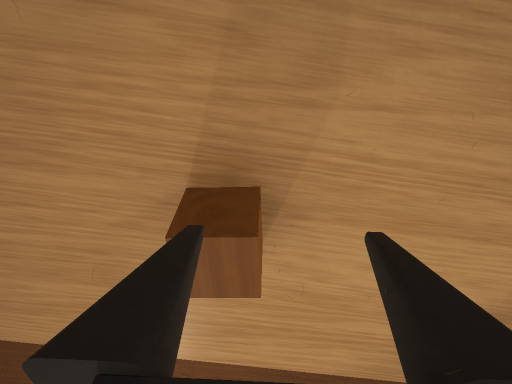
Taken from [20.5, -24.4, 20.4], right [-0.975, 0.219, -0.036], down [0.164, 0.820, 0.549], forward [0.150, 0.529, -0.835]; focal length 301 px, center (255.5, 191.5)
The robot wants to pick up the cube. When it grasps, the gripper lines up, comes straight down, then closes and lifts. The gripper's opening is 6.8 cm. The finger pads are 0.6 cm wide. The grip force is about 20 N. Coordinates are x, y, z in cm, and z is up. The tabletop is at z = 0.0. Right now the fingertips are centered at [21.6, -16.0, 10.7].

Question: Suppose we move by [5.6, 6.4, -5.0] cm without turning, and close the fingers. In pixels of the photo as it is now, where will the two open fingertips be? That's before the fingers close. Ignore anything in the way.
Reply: [169, 262] and [266, 266]

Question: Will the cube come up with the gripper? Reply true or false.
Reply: true
